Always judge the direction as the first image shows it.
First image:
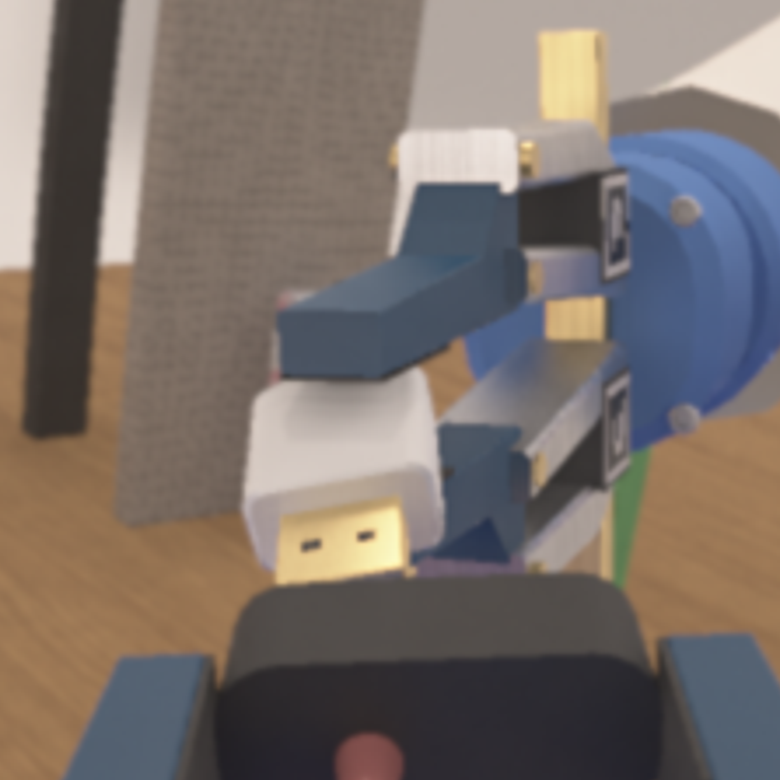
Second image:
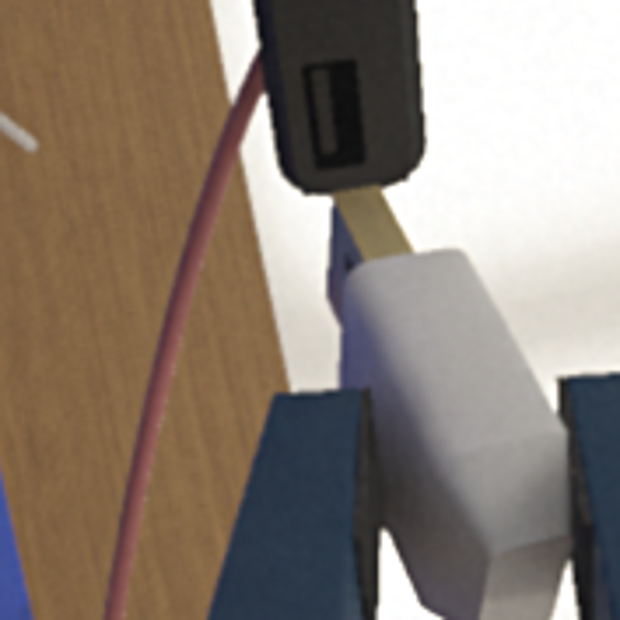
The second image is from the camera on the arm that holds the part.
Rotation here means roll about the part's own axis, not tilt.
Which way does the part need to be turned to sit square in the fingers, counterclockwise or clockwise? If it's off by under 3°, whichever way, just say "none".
Clockwise
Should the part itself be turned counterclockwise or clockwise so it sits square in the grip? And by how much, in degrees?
9° clockwise
